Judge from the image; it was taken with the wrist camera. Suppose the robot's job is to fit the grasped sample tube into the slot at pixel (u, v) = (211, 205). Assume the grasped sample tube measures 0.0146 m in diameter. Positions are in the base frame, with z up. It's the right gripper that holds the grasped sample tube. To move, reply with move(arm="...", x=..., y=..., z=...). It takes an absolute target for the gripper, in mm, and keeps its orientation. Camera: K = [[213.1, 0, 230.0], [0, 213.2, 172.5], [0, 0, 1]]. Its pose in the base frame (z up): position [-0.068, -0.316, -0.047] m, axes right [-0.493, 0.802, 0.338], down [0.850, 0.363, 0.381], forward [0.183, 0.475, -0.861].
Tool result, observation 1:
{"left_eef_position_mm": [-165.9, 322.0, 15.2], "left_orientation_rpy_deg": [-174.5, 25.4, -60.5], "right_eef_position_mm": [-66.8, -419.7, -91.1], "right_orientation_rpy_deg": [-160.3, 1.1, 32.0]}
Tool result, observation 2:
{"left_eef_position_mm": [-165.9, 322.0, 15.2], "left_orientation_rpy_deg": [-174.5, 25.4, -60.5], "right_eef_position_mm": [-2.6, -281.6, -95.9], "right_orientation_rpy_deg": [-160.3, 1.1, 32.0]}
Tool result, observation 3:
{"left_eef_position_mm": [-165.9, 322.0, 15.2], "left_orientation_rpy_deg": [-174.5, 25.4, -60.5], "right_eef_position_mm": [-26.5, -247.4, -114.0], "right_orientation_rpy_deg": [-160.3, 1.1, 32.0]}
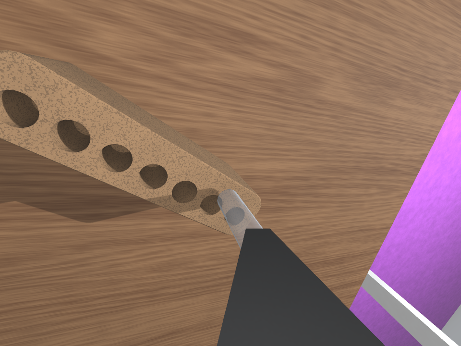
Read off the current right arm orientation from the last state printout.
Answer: [-160.3, 1.1, 32.0]
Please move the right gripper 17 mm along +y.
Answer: move(arm="right", x=-26.5, y=-230.4, z=-114.0)
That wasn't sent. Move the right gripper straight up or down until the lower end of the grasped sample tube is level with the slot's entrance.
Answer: move(arm="right", x=-26.5, y=-247.4, z=-119.9)
